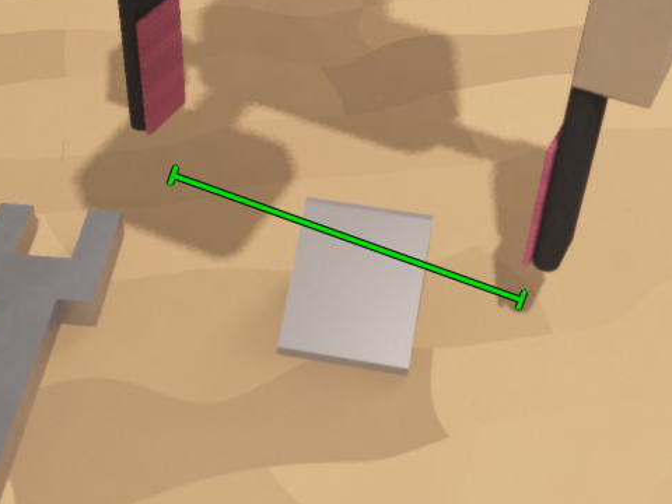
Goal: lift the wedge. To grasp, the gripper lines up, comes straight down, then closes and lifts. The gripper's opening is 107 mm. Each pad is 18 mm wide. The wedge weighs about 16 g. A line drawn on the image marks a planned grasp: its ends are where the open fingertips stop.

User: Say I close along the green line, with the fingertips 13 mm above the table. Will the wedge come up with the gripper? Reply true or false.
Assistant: true
